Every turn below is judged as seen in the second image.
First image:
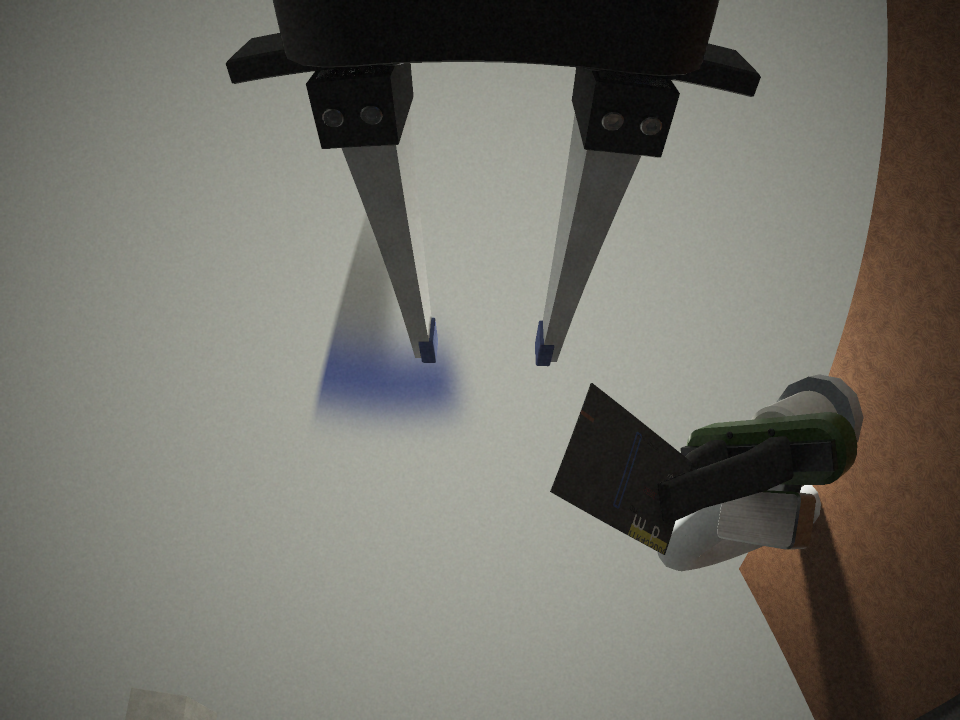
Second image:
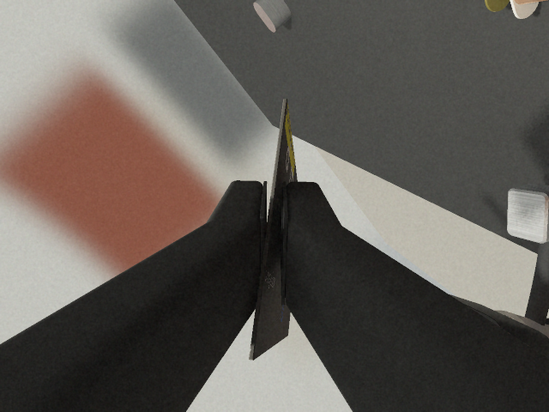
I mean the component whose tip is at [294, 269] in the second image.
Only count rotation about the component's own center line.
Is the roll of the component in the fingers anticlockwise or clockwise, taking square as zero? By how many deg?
clockwise, 6 deg
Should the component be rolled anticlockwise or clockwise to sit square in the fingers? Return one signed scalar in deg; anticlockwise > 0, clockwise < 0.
6
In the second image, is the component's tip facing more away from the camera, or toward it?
away
